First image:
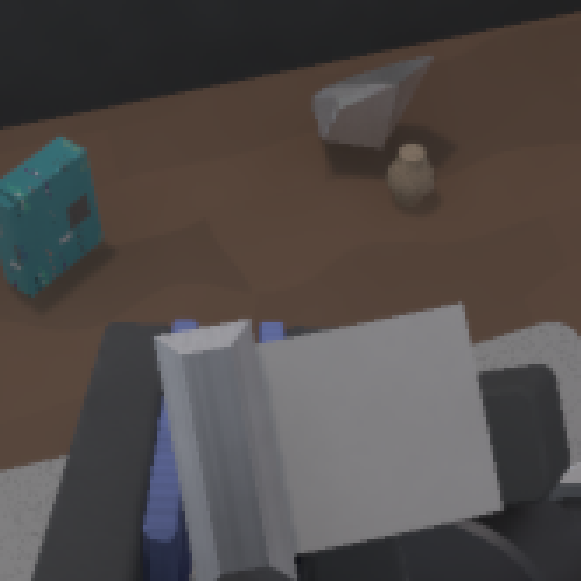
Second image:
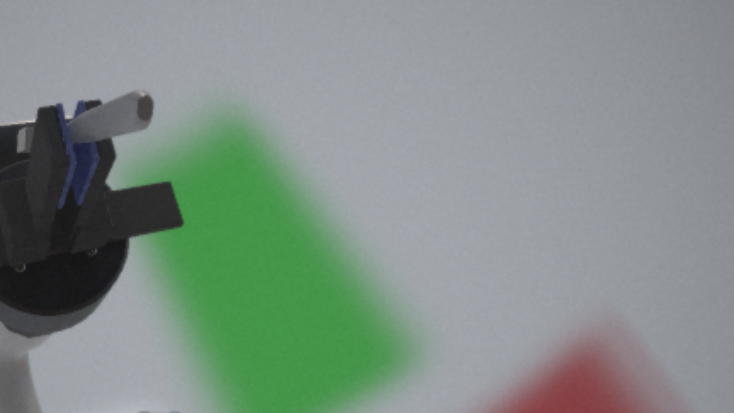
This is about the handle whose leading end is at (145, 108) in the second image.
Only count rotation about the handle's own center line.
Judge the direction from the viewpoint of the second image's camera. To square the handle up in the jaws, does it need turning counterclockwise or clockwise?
Counterclockwise

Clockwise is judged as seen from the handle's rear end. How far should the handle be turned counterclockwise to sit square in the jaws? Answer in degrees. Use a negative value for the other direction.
-12

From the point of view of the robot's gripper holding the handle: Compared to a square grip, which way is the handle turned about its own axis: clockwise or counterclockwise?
Counterclockwise

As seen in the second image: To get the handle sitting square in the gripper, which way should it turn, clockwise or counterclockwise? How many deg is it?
12° counterclockwise
